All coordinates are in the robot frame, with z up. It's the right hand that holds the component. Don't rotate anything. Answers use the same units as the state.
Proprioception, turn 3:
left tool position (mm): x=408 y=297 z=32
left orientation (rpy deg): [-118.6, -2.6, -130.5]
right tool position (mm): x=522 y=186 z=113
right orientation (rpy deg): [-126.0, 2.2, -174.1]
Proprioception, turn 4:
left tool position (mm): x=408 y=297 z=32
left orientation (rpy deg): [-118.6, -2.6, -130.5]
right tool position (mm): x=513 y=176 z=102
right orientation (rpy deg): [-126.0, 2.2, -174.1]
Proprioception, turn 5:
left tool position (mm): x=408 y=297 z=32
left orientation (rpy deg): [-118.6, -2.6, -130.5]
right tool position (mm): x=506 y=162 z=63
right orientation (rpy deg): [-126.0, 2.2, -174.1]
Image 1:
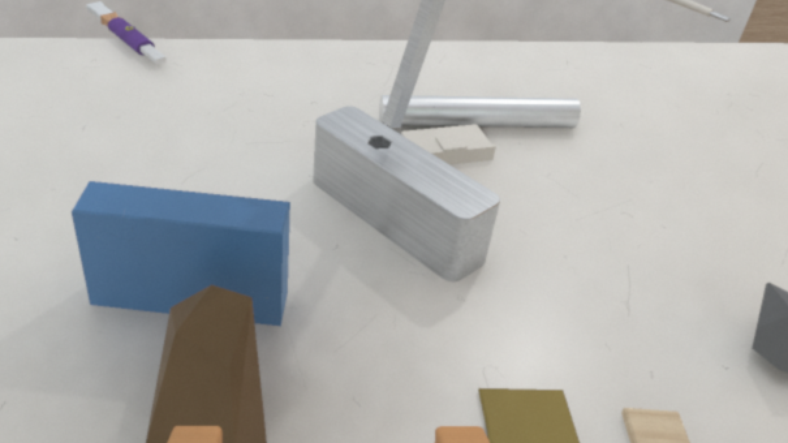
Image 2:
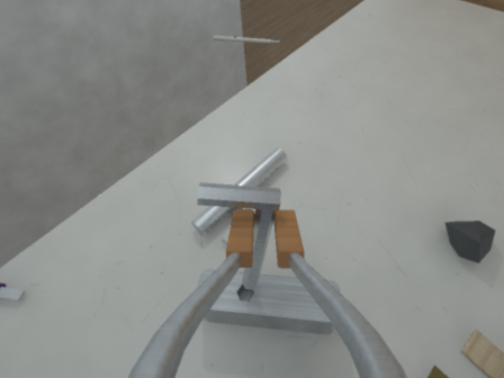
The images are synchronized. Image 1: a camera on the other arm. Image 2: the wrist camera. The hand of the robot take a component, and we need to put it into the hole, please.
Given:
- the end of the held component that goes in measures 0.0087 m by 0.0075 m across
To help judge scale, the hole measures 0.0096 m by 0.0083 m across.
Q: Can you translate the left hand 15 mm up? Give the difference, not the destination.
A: x=0 y=0 z=15
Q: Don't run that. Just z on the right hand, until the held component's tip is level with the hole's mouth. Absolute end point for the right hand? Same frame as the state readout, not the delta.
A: x=506 y=162 z=54
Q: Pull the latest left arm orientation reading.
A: [-118.6, -2.6, -130.5]
